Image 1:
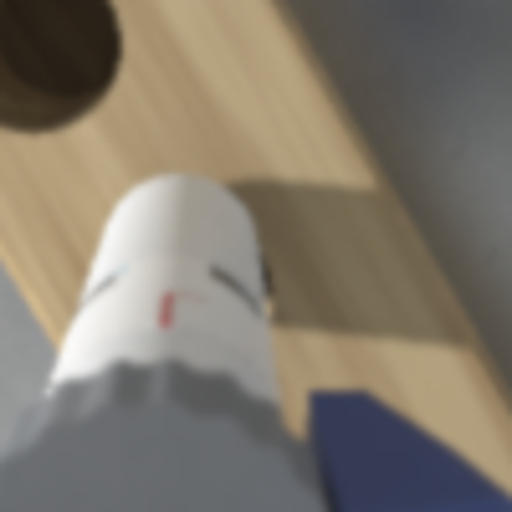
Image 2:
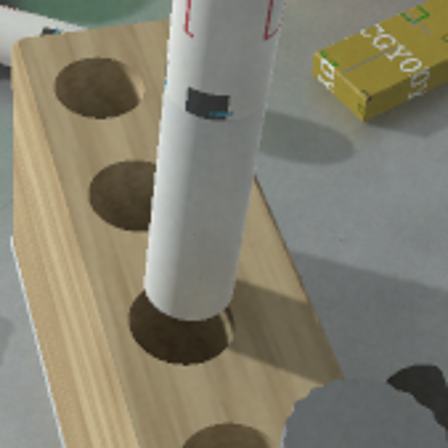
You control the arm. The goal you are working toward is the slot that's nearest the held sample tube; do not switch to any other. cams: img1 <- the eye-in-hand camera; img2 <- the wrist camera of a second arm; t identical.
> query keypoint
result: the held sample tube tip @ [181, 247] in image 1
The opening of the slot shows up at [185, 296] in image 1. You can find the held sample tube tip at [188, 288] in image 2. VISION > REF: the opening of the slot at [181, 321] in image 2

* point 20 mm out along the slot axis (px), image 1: [182, 341]
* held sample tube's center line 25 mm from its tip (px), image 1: [176, 298]
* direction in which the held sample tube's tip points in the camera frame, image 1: [0.04, -0.21, 0.98]
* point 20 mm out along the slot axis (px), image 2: [192, 243]
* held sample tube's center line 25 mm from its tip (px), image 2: [202, 187]
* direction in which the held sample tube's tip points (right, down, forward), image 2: [-0.01, 0.70, 0.72]
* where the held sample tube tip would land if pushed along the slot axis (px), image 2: [187, 297]
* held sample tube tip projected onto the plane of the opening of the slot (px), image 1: [181, 244]

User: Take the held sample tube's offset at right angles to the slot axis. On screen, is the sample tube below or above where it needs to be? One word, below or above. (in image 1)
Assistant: above

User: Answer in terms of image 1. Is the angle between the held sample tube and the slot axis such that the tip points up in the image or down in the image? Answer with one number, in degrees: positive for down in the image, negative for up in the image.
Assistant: 0

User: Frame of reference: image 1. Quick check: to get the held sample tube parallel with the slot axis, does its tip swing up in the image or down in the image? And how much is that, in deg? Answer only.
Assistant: 0°

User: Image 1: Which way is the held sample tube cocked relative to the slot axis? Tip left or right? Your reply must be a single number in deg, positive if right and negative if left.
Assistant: 0

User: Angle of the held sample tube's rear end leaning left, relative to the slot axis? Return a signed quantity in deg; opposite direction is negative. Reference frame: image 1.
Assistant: 0
